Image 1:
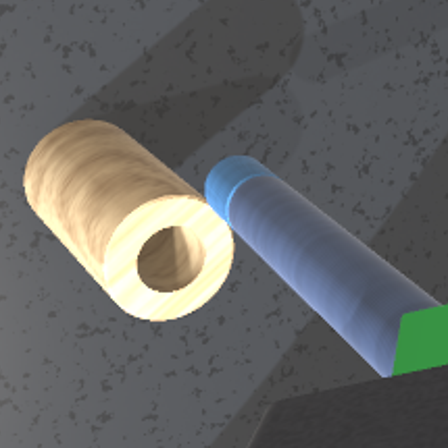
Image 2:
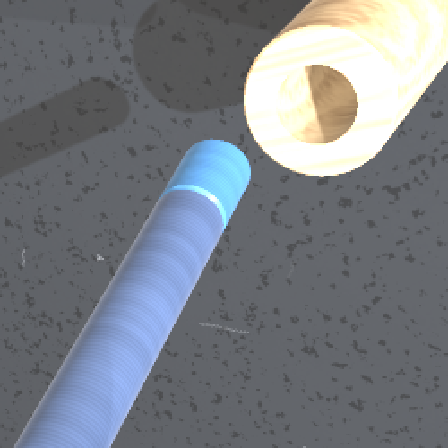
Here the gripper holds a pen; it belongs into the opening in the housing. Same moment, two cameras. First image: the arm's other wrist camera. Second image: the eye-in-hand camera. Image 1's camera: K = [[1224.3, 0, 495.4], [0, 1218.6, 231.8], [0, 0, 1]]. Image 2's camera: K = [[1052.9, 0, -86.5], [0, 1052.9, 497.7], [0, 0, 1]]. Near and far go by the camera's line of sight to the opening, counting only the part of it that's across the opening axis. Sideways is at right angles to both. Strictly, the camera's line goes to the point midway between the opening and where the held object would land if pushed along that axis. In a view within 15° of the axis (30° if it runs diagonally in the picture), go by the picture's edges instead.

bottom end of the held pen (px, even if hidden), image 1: (235, 185)
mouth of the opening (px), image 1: (171, 259)
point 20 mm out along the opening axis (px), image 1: (229, 314)
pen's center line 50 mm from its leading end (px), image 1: (368, 301)
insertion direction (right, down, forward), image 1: [-0.58, -0.36, 0.73]
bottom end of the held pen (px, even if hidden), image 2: (218, 165)
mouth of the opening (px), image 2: (316, 105)
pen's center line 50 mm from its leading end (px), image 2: (79, 416)
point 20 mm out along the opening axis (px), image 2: (253, 176)
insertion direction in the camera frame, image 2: [0.58, -0.63, 0.53]
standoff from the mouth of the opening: 3 mm
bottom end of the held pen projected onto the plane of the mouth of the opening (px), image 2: (228, 154)
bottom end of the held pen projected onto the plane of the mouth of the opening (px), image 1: (225, 177)
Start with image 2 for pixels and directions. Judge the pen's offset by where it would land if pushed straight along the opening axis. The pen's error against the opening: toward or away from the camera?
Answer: Away
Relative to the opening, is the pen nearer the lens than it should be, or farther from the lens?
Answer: Farther
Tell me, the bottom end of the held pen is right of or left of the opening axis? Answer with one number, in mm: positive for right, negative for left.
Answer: -4
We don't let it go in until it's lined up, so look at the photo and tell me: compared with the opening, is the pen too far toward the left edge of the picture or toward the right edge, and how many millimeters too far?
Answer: Toward the left edge, 4 mm
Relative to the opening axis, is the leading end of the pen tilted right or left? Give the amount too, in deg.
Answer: left, 9 deg
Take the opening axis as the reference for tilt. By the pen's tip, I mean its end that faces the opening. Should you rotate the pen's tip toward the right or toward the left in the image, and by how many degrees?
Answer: Toward the right, 9°
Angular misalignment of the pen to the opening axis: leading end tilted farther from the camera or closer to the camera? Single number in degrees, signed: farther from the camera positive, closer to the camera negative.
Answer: -2
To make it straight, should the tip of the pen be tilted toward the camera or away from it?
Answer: The tip should be tilted 2° away from the camera.
